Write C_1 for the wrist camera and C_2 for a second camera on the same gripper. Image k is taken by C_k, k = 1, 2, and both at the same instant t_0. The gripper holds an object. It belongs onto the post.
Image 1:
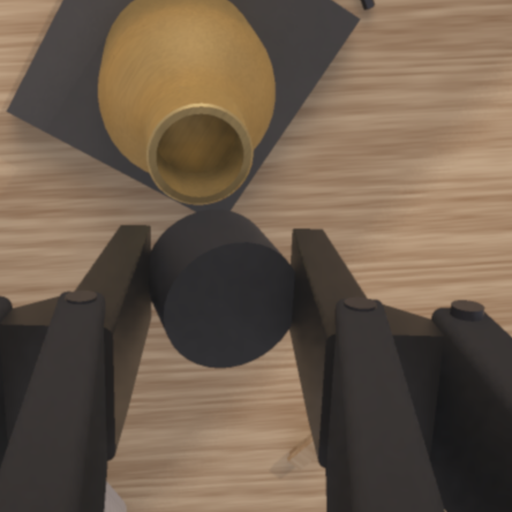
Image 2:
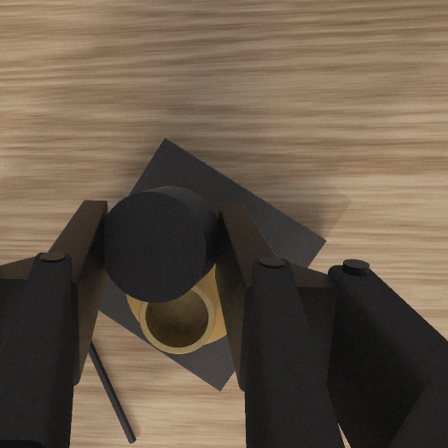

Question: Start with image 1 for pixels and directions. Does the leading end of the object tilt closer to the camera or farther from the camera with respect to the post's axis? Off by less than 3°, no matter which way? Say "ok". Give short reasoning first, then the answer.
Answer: Leading end at (208, 269)
10 mm back along its center line: (221, 289)
If it were straight, that would be at (212, 292)
The difference has a component of 0.0 px farther from the camera
At about 4.1 px/mm, that's 0.0 / 4.1 = 0.0 mm
Its tail end leans asin(0.0 / 10) = 0° that way
=> ok

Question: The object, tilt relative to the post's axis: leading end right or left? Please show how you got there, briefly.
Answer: Leading end at (208, 269)
10 mm back along its center line: (221, 289)
If it were straight, that would be at (212, 292)
The difference has a component of 9.8 px right
At about 4.78 px/mm, that's 9.8 / 4.78 = 2.1 mm
Its tail end leans asin(2.1 / 10) = 12° that way, so its leading end points left
=> left

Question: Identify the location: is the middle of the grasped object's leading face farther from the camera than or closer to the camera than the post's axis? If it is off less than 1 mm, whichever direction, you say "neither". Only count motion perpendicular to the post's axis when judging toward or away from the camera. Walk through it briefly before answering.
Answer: Image 1: leading end at (208, 269), post at (200, 156)
Image 2: leading end at (171, 236), post at (176, 316)
Let g be the gap along the axis, d the offset away from image 1's camera, and s the offset to the right in image 1
s ≈ -2.8 mm
In image 1 it looks 24.5 mm out along the axis: 0.36 g + 0.93 d + 0.02 s = 24.5
In image 2 it looks -20.7 mm out along the axis: 0.28 g - 0.86 d + 0.42 s = -20.7
Solving: g = 5.2 mm, d = 24.4 mm
=> farther
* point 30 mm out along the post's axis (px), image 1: (212, 216)
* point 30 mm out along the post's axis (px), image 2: (166, 350)
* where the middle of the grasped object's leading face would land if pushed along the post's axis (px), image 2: (173, 234)
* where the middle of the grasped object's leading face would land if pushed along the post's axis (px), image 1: (206, 258)

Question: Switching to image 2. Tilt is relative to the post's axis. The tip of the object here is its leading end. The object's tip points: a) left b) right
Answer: b

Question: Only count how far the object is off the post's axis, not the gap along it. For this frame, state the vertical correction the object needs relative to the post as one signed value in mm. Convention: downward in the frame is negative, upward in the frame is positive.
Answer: -24.5 mm
